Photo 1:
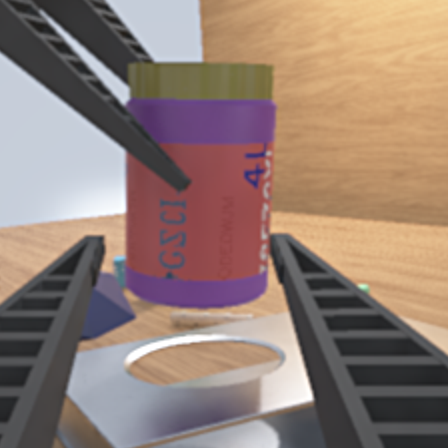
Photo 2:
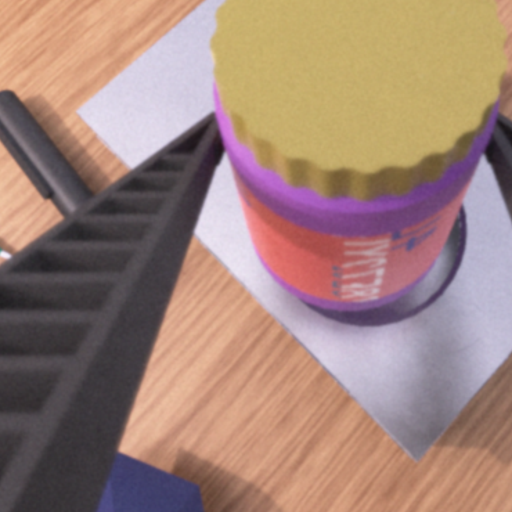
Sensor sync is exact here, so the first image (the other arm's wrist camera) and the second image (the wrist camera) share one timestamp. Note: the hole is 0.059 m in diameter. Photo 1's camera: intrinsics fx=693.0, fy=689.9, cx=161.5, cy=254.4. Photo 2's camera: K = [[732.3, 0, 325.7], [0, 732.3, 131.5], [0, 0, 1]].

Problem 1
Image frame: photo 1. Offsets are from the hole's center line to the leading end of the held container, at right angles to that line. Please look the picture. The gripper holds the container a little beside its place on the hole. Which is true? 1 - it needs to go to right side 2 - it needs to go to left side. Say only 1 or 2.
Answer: 1
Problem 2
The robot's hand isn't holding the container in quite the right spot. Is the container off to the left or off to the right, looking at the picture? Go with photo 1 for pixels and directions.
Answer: It's off to the left.
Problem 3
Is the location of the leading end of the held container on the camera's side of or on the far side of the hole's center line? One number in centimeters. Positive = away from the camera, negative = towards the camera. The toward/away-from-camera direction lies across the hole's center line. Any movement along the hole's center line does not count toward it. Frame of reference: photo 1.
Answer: +0.7
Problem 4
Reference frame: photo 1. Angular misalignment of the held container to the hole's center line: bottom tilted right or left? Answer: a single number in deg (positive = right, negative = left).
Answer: -5
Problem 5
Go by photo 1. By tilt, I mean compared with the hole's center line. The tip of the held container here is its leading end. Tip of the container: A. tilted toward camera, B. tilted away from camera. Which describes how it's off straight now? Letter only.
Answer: B
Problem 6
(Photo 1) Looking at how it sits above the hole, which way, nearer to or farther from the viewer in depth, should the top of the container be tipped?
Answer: Away from the viewer
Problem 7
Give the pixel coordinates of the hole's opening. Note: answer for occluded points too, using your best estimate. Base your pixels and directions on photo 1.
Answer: (204, 358)
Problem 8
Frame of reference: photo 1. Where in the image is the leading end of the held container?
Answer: (195, 289)
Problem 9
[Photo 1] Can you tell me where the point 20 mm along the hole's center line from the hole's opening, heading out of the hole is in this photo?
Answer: (200, 309)
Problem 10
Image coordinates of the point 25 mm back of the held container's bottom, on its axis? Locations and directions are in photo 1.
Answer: (197, 226)
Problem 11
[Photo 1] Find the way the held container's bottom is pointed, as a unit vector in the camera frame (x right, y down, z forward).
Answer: [-0.01, 0.97, 0.23]
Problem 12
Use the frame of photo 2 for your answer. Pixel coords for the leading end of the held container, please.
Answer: (347, 213)
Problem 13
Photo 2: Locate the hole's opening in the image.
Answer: (366, 224)
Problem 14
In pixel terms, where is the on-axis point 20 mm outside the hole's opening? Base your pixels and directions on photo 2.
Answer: (367, 207)
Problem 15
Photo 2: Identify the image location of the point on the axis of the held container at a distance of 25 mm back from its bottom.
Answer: (349, 177)
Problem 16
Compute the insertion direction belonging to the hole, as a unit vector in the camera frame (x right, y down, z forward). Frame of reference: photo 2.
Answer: [0.04, 0.36, 0.93]
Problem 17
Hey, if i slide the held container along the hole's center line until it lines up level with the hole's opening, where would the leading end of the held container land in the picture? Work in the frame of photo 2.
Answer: (348, 235)
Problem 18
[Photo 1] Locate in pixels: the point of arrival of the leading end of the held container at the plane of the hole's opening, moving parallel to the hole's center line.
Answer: (200, 353)
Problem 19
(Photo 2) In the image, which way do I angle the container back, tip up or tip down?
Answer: Tip up
